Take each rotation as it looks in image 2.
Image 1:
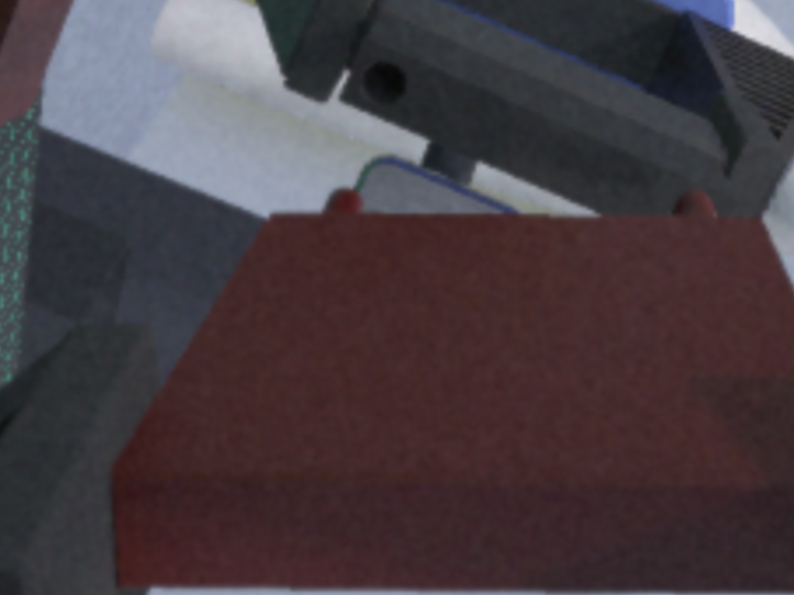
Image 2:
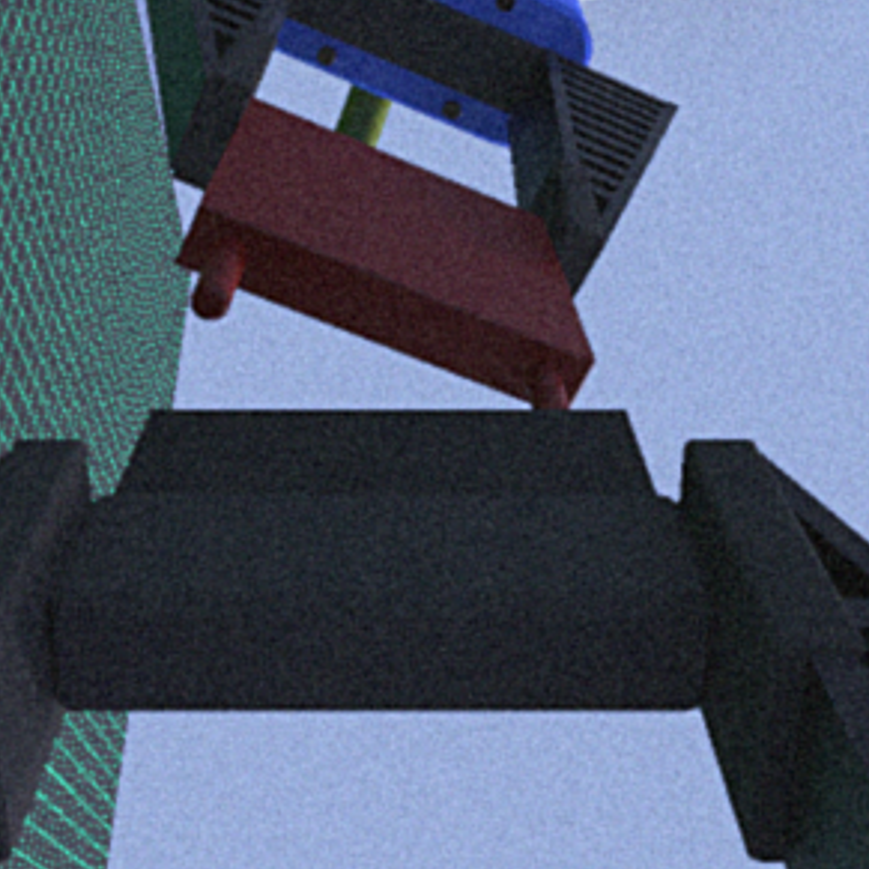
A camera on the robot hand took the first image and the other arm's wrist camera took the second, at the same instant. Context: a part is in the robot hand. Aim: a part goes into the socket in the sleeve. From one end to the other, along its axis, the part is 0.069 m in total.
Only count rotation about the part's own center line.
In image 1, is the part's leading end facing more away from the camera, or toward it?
away
